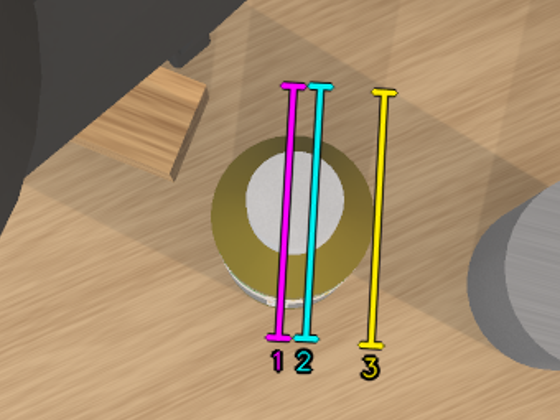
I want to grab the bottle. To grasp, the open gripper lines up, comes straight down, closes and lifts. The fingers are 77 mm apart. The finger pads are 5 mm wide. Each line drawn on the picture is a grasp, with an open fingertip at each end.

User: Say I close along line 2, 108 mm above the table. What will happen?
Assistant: It's held firmly, and lifts cleanly.
